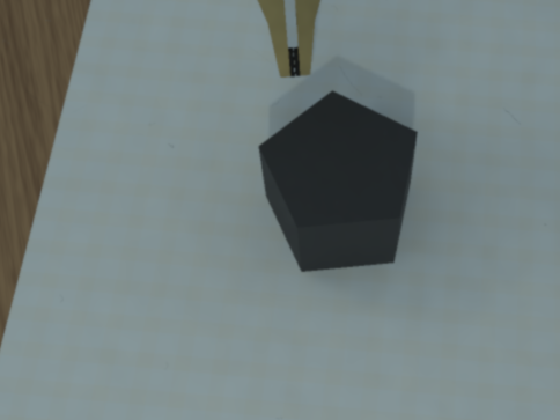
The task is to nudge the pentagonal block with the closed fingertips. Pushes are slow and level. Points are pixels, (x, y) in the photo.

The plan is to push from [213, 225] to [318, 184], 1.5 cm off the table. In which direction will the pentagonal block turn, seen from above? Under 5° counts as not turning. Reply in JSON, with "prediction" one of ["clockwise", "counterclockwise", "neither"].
{"prediction": "clockwise"}
